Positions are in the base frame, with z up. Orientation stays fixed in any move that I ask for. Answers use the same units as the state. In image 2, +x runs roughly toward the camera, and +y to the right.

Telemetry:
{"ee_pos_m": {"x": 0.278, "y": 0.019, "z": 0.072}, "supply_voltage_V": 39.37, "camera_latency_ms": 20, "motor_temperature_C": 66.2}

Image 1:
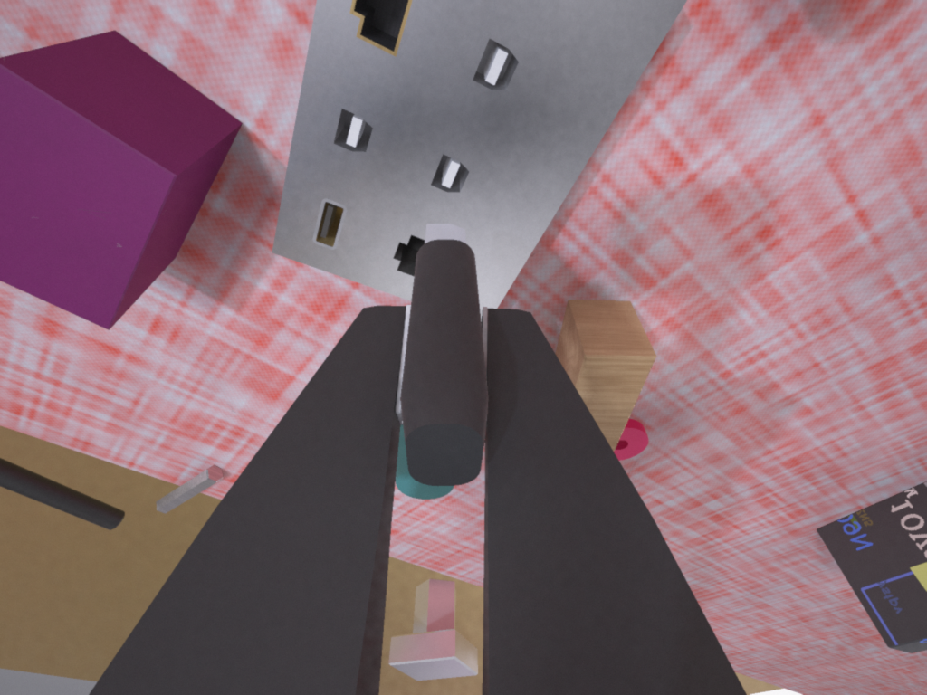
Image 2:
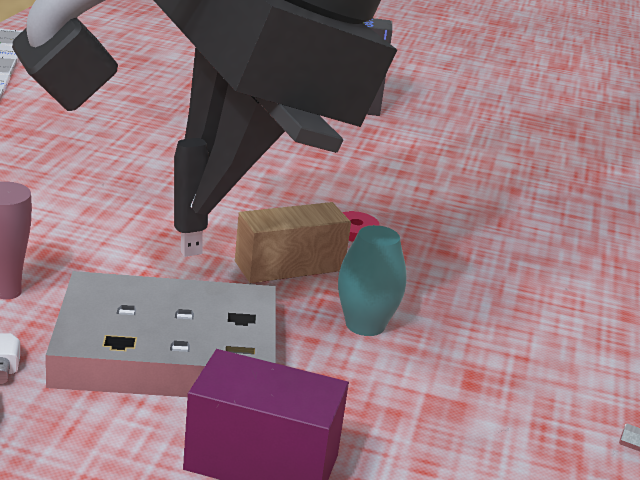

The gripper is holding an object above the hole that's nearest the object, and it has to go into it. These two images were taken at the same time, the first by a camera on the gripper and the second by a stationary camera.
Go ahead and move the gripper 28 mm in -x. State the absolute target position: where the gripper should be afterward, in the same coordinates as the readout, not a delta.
{"x": 0.250, "y": 0.019, "z": 0.072}
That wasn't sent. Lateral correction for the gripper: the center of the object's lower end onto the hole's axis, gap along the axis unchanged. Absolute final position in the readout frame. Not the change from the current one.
{"x": 0.278, "y": 0.018, "z": 0.072}
